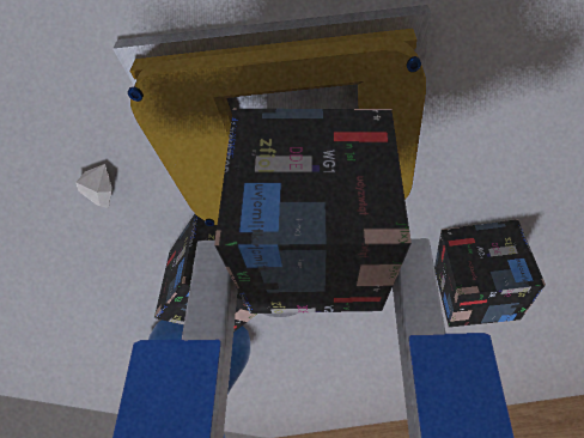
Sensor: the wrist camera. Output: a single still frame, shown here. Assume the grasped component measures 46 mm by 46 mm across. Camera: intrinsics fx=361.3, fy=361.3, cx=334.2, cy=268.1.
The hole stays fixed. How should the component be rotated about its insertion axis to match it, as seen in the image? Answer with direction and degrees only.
counterclockwise 6 degrees
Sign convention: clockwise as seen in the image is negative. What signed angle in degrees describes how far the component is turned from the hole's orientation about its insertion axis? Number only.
-6
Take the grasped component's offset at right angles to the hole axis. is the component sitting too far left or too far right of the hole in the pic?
too far right
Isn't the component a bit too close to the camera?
Yes
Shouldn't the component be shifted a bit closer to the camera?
No
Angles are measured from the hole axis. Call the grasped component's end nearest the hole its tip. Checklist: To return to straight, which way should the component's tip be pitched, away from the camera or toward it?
The tip should be pitched 6° away from the camera.
